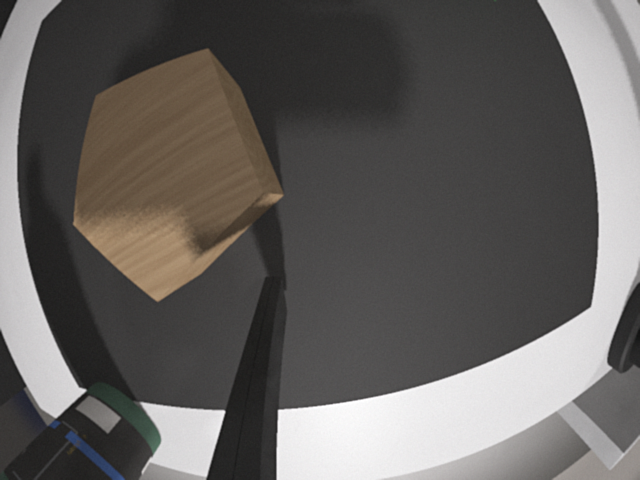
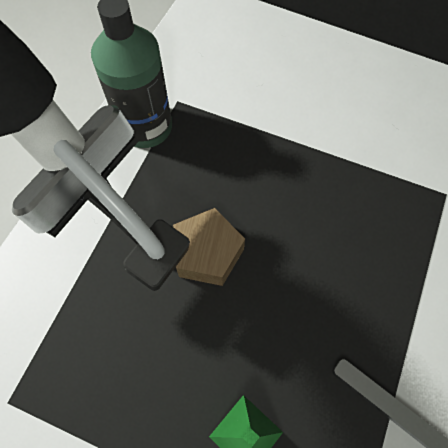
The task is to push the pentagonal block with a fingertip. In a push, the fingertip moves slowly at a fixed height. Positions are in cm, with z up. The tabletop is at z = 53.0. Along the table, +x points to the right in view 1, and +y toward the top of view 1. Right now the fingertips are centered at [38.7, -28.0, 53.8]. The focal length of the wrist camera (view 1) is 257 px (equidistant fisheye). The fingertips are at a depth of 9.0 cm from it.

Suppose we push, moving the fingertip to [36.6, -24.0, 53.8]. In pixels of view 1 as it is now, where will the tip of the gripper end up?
[217, 178]

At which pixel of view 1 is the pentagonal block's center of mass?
[167, 172]

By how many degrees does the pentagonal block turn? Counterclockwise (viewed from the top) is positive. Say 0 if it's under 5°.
20

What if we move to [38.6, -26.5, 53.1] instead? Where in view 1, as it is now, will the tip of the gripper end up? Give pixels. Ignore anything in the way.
[276, 247]

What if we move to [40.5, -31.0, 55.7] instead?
[327, 391]
